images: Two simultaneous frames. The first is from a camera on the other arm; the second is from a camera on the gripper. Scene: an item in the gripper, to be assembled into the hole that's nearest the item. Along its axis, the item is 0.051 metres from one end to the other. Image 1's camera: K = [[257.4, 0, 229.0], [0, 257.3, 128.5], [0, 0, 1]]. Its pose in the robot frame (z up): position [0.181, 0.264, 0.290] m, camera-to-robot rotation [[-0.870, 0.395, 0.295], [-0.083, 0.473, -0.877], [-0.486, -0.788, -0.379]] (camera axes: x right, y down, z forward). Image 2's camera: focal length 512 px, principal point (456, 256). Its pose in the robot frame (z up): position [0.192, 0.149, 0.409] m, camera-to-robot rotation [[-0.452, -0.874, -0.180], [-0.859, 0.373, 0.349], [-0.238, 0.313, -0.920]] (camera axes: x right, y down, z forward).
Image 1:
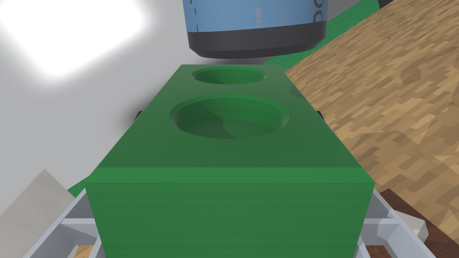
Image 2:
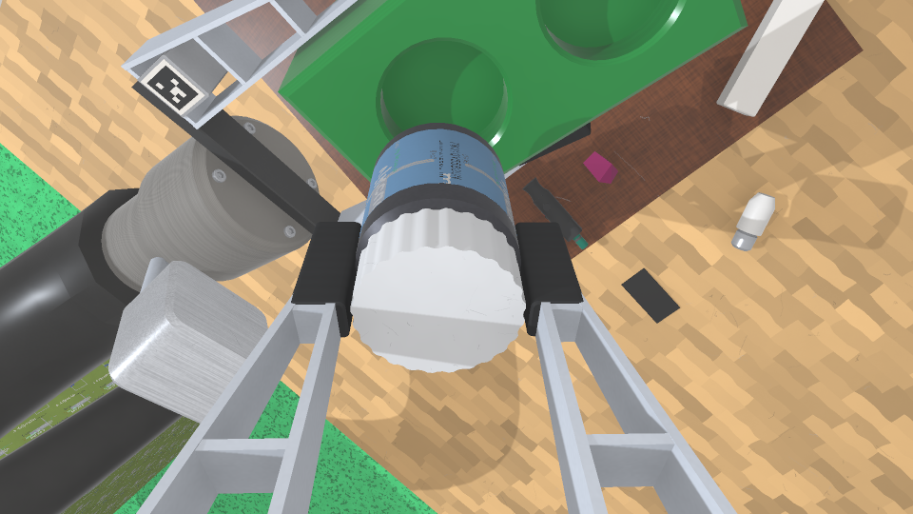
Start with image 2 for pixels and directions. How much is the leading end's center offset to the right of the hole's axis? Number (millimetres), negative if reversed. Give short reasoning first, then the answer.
Leading end at (438, 181), hole at (444, 107)
Gap along the axis ≈ 21.2 mm
Pushed straight in, it lands at (436, 140)
Its miss has a component of 9.9 px left
Scale that way ≈ 3.42 px/mm
Offset = 9.9 / 3.42 = 2.9 mm
Final answer: -2.9
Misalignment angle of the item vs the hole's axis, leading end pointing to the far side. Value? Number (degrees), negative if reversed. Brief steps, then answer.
If it were straight, the item would be seen about 34° from end-on
It's seen about 29° from end-on
Its rear end leans 34 - 29 = 5° to the near side, so its leading end points to the far side
Final answer: 5
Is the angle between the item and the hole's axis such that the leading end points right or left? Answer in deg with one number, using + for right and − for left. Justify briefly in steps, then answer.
Leading end at (438, 181)
50 mm back along its center line: (438, 310)
If it were straight, that would be at (445, 325)
The difference has a component of 5.5 px left
At about 5.15 px/mm, that's 5.5 / 5.15 = 1.1 mm
Its rear end leans asin(1.1 / 50) = 1° that way, so its leading end points right
Final answer: 1
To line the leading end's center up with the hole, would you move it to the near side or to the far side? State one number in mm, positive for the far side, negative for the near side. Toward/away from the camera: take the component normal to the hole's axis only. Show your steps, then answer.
Image 2: leading end at (438, 181), hole at (444, 107)
Image 1: leading end at (255, 48), hole at (229, 111)
Let g be the gap along the axis, d the offset away from image 2's camera, and s the offset to the right in image 2
s ≈ -2.9 mm
In image 2 it looks 18.8 mm out along the axis: 0.45 g + 0.89 d + 0.02 s = 18.8
In image 1 it looks 16.7 mm out along the axis: 0.93 g - 0.2 d + 0.31 s = 16.7
Solving: g = 21.2 mm, d = 10.5 mm
Final answer: -10.5
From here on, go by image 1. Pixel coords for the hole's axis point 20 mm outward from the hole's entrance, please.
(229, 48)
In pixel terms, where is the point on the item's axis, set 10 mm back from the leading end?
(254, 7)
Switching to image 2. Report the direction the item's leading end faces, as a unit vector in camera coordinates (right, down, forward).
[-0.03, -0.61, 0.79]
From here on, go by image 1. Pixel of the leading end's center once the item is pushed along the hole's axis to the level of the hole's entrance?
(252, 121)
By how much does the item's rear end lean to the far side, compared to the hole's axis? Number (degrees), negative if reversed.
1
